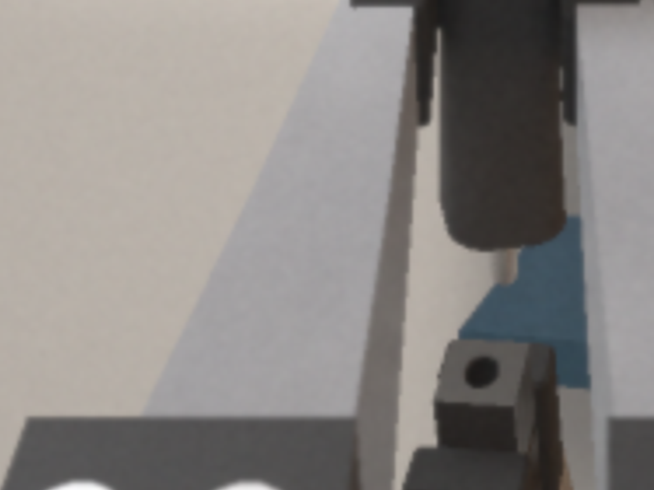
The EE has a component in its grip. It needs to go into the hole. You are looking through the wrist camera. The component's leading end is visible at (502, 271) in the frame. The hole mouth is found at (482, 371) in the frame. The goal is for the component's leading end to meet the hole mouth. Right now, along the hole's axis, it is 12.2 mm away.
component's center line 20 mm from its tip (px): (499, 113)
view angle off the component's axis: 49.3°
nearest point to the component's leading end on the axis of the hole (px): (472, 274)
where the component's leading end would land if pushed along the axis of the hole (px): (511, 368)
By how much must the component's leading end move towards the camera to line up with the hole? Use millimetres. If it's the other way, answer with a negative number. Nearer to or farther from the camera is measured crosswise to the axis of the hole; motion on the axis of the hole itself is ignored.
0.1
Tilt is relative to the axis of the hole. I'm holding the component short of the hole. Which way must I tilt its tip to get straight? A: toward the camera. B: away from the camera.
A
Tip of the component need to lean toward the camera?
Yes
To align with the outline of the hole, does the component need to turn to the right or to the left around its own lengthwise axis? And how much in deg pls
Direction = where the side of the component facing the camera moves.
Unclear from this view: somewhere between 42.0° left and 12.0° left. A closer look or another angle would help.
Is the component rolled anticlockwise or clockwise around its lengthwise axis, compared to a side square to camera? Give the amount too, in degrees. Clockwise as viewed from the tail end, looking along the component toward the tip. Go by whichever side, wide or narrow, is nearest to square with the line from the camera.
Can't tell exactly from this view: probably between 5.0° anticlockwise and 35.0° anticlockwise. A closer look or another angle would help.
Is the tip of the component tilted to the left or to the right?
The tip is tilted to the left.
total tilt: 6.6°
